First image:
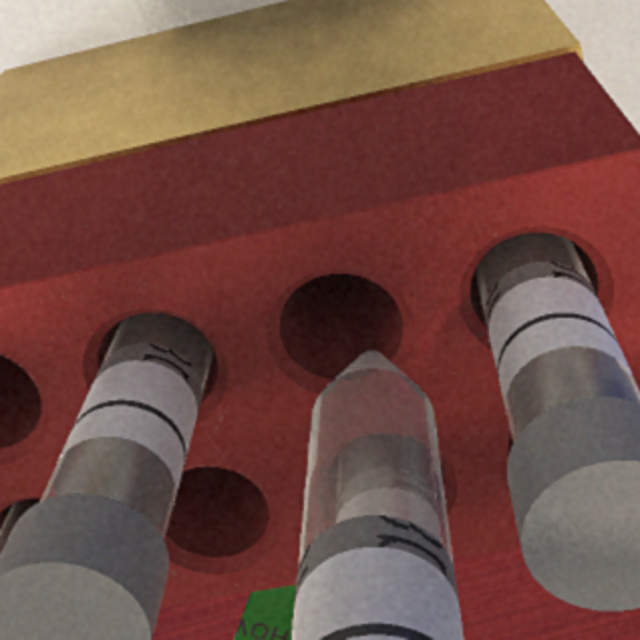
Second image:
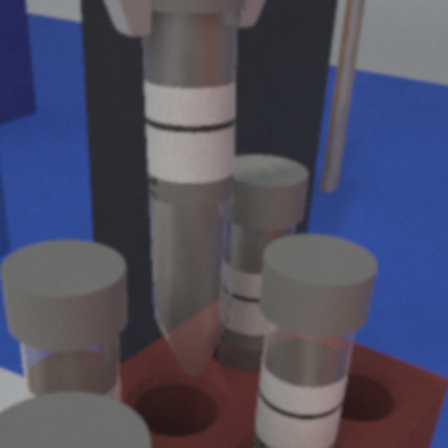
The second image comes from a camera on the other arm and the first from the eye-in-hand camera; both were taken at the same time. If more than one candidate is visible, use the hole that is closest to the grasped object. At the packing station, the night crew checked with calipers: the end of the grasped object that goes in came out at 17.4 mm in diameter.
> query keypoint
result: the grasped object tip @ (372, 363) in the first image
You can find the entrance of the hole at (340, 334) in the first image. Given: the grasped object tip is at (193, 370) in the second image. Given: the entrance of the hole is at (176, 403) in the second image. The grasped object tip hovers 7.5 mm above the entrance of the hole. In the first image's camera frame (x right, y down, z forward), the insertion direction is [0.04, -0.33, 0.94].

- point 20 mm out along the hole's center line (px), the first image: (337, 413)
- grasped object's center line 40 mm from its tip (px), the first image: (375, 550)
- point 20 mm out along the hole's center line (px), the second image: (177, 334)
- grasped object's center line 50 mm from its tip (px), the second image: (191, 166)
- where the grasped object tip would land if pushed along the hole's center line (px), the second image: (192, 395)
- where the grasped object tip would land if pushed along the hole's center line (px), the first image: (371, 335)
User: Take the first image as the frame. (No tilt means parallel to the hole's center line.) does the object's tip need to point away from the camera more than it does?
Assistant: no
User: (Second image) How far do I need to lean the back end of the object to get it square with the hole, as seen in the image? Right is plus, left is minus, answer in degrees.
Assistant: 2°
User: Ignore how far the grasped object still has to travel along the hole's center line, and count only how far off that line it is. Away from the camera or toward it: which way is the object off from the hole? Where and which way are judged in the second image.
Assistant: away
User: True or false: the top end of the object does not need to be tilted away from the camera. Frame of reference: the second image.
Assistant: True
